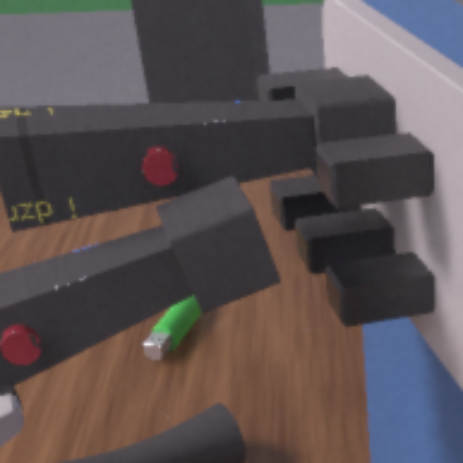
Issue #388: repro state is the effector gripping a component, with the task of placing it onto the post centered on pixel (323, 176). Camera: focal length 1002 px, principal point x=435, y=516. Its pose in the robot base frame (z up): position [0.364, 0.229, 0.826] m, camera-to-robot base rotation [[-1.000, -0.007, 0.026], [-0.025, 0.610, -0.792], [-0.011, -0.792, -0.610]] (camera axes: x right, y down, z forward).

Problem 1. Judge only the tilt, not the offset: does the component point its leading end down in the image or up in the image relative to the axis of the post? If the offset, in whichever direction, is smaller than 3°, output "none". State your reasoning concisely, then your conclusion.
Leading end at x=257, y=228
50 mm back along its center line: x=24, y=320
If it were straight, that would be at x=0, y=264
The difference has a component of 60.4 px down in the image
At about 5.33 px/mm, that's 60.4 / 5.33 = 11.3 mm
Its back end leans asin(11.3 / 50) = 13° that way, so its leading end points up in the image
So: up

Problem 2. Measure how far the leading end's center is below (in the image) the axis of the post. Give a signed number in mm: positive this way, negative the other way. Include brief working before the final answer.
Leading end at x=257, y=228, post at x=323, y=176
Gap along the axis ≈ 13.7 mm
Pushed straight on, it lands at x=322, y=219
Its miss has a component of 42.6 px down in the image
Scale that way ≈ 5.16 px/mm
Offset = 42.6 / 5.16 = 8.3 mm
So: 8.3

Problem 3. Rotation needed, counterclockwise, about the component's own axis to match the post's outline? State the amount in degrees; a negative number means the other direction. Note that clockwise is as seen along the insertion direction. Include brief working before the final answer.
Across its leading end, its midline runs from x=242, y=189 to x=271, y=265
Matched to the post, that would run from x=242, y=190 to x=271, y=264
So it's rolled about 1° counterclockwise
So: -1

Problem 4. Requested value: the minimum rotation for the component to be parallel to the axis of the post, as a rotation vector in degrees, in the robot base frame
[5, -13, 0]

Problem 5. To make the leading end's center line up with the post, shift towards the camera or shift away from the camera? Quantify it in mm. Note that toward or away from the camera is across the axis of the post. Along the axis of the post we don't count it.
towards, 7.8 mm

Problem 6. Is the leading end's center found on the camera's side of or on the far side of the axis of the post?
far side

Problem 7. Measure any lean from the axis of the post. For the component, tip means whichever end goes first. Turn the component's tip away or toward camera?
away

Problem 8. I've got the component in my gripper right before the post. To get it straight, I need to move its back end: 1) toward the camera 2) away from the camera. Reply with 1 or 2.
1

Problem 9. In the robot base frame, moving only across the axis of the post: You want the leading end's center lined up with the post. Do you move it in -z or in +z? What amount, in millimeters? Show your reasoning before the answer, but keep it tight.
Move down in the image ≈ -8.2 mm, along [-0.12, 0.32, -0.94]
Move away from the camera ≈ -7.8 mm, along [0.34, -0.88, -0.35]
z: -8.2 × -0.94 + -7.8 × -0.35 = 10.4 mm
So: +z, 10.4 mm

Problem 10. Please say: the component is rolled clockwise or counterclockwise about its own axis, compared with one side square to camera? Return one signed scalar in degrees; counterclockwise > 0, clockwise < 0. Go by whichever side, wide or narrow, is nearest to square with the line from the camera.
-22

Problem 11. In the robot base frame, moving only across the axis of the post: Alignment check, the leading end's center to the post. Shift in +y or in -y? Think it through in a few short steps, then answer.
Move down in the image ≈ -8.2 mm, along [-0.12, 0.32, -0.94]
Move away from the camera ≈ -7.8 mm, along [0.34, -0.88, -0.35]
y: -8.2 × 0.32 + -7.8 × -0.88 = 4.2 mm
So: +y

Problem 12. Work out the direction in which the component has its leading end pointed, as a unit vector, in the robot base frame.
[-0.90, -0.36, 0.24]

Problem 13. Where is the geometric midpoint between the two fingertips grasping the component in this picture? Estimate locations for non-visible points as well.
x=8, y=340

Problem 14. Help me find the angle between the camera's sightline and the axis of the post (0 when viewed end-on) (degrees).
78°

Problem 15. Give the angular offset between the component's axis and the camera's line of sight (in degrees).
86°

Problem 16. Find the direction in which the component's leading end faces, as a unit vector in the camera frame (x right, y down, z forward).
[0.91, -0.40, 0.11]
